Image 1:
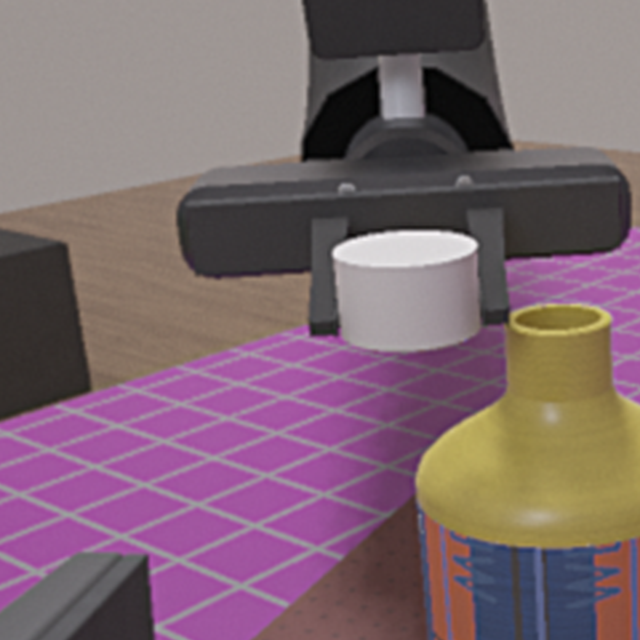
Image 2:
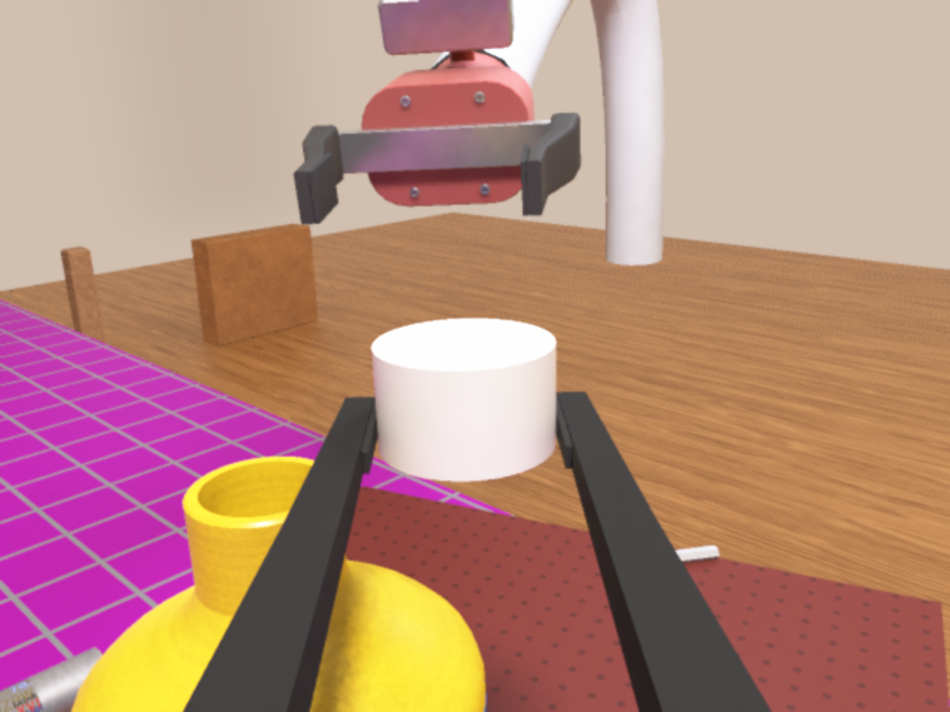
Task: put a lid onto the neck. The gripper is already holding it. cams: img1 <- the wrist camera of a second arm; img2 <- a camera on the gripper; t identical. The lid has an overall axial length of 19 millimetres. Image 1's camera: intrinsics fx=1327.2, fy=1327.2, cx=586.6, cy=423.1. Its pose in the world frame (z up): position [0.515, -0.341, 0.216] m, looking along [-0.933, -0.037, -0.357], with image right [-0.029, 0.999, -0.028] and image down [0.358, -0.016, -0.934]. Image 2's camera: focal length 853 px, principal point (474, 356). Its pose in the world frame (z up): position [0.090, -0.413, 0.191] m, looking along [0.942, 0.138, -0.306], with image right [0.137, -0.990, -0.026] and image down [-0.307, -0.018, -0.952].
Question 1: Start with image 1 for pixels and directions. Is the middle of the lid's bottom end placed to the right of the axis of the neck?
No

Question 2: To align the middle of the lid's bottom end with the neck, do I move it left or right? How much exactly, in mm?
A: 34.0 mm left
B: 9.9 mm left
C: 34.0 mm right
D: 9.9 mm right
C

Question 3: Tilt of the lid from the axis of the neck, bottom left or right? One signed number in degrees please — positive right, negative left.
0

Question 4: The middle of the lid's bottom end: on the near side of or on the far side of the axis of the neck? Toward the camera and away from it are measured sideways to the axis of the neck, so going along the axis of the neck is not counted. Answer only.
Near side

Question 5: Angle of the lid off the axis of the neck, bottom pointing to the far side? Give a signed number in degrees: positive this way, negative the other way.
1

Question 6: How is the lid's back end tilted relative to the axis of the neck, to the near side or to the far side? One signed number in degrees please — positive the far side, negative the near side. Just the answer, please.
-1
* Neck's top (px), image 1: (558, 317)
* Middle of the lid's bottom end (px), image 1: (411, 330)
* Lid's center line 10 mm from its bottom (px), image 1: (408, 287)
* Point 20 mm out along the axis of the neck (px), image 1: (554, 234)
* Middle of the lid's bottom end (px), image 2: (467, 444)
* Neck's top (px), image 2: (262, 487)
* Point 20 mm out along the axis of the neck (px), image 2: (249, 374)
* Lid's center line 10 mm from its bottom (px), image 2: (465, 391)
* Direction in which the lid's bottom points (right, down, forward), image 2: [0.03, 0.96, 0.29]
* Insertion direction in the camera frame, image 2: [0.03, 0.95, 0.31]
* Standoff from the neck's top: 2.2 mm
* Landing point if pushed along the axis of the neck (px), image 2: (467, 455)
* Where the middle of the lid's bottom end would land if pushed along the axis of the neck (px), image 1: (412, 339)
